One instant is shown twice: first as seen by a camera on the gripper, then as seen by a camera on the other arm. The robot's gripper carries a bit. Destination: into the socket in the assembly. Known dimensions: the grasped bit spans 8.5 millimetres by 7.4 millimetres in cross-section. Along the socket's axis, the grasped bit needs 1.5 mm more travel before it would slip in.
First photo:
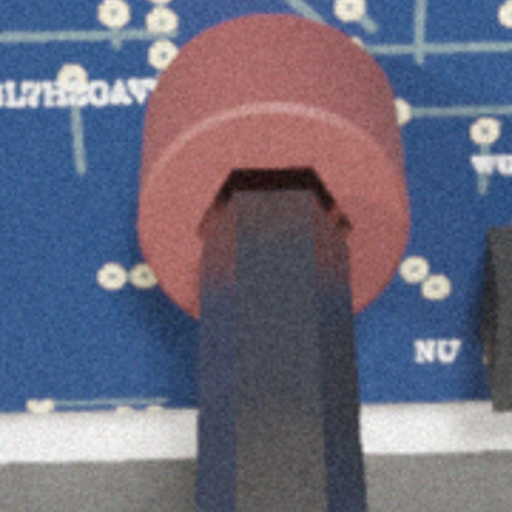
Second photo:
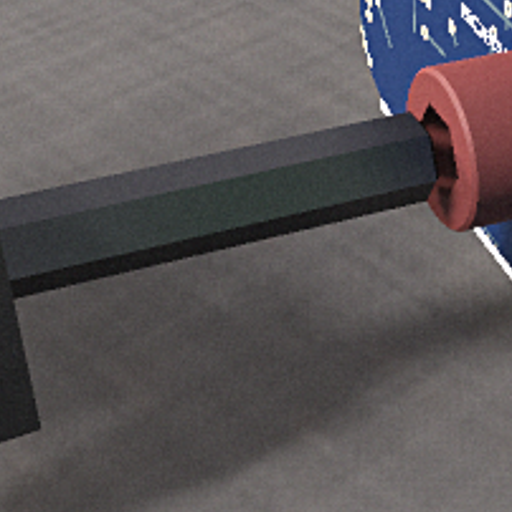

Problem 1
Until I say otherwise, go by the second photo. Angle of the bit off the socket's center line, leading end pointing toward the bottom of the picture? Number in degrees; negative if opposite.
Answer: -0.1
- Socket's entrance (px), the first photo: (274, 229)
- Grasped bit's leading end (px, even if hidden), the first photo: (274, 243)
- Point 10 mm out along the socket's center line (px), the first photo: (275, 325)
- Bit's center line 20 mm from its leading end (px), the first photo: (279, 452)
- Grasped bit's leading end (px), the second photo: (423, 155)
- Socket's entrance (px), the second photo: (437, 151)
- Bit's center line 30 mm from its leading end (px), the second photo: (103, 227)
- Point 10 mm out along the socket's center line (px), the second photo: (337, 173)
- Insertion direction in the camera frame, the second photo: [0.92, -0.24, 0.32]
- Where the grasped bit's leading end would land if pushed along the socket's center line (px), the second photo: (438, 152)
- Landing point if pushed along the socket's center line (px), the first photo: (274, 230)
